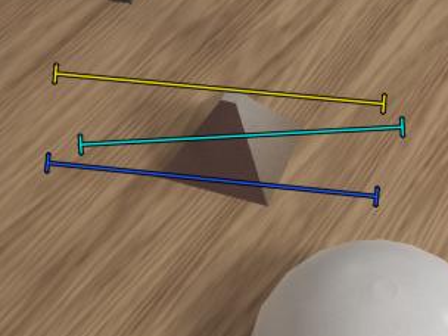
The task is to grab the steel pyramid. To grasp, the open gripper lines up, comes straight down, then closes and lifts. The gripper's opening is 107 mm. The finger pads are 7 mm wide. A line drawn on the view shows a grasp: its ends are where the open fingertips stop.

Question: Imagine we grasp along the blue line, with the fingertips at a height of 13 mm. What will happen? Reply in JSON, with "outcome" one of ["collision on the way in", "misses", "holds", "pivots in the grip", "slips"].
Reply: {"outcome": "misses"}
